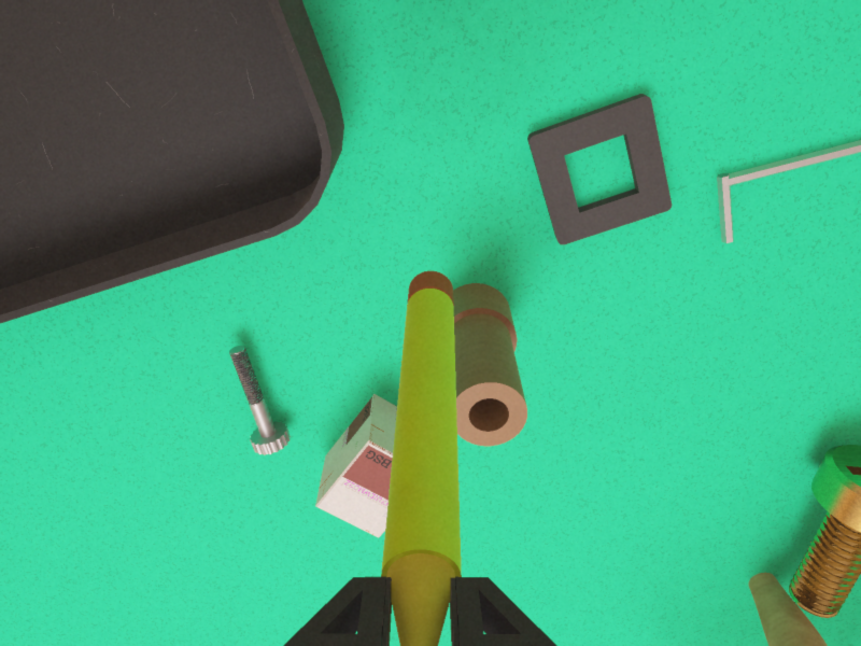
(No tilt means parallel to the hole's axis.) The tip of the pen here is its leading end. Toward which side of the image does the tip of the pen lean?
Right
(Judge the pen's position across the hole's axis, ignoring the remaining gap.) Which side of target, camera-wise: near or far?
Near.
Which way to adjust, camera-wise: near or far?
Far.
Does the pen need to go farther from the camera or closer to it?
Farther from the camera, by 43 mm.
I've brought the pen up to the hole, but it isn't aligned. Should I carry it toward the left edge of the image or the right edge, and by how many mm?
The right edge, 12 mm
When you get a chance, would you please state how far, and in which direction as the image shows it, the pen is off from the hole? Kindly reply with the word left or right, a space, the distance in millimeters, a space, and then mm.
left 12 mm
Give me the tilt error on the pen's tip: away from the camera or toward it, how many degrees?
Toward the camera, 2°
